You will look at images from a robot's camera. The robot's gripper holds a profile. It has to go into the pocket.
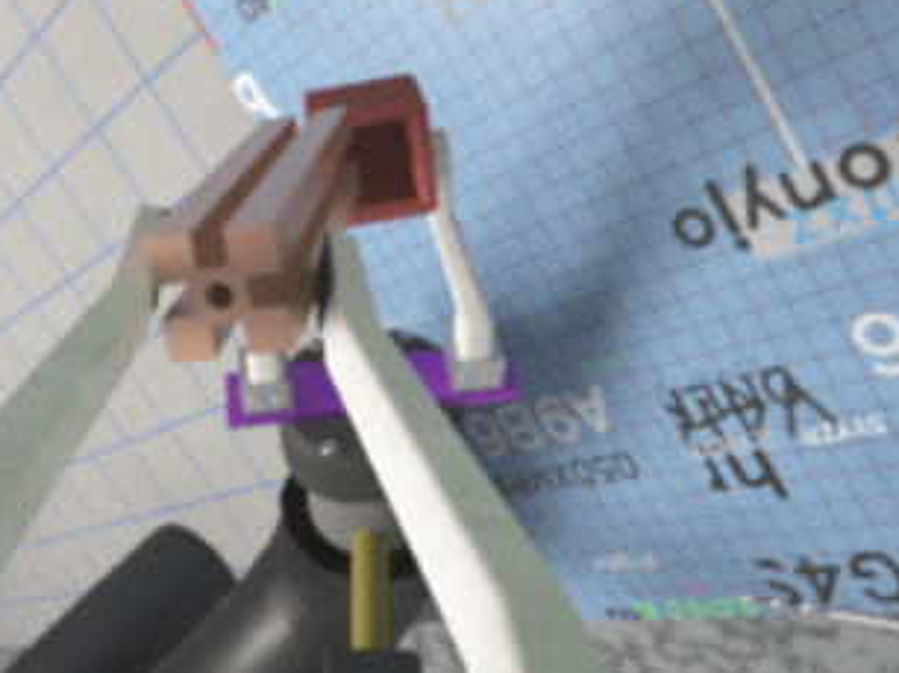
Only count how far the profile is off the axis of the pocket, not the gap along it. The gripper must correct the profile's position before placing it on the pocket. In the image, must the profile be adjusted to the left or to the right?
To the right
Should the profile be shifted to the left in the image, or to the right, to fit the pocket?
It should be shifted to the right.
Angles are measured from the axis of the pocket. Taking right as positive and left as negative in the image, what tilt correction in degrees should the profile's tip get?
-9°
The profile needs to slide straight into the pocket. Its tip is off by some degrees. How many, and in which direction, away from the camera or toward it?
10 degrees, away from the camera.
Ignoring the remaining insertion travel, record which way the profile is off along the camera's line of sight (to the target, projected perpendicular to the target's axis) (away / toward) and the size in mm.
Toward, 10.0 mm
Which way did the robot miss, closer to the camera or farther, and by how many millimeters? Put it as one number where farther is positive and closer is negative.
-10.0 mm
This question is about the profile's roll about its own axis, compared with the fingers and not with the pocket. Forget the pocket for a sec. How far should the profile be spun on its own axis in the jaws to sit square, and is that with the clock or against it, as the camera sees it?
20 degrees with the clock
